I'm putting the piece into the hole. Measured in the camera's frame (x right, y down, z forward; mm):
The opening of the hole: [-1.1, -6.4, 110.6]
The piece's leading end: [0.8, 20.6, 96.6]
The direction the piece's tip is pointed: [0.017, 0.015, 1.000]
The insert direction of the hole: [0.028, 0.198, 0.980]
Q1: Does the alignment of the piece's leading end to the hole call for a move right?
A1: no
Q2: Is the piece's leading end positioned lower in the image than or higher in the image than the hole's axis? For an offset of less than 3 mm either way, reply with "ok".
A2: lower
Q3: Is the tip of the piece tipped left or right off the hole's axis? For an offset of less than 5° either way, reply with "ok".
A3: ok
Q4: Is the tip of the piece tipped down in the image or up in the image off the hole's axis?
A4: up
